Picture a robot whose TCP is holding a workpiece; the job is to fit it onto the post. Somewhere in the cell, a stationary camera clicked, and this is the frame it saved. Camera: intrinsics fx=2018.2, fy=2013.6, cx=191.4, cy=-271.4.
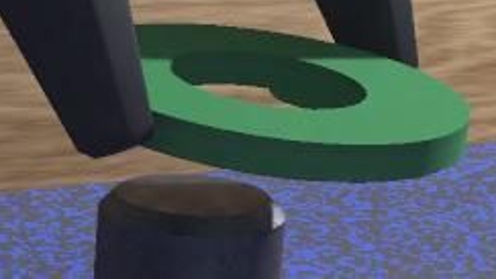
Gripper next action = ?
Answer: Tilt the workpiece's upper end 4 degrees left and 3 degrees away from the camera, pivoting on its leading end. Move the workpiece 8 mm left and 6 mm away from the camera. Then guide it straight on.
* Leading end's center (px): (262, 114)
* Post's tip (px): (192, 194)
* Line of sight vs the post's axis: 75 degrees

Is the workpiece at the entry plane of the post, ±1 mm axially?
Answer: No
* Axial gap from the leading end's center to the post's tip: 12 mm
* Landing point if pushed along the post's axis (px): (256, 211)
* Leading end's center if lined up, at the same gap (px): (198, 98)
